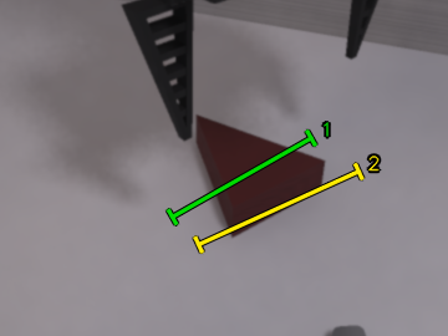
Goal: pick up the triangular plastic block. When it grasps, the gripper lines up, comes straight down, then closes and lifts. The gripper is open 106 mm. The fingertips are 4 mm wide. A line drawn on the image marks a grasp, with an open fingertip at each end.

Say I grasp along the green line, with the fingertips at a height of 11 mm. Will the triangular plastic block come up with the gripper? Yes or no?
Yes
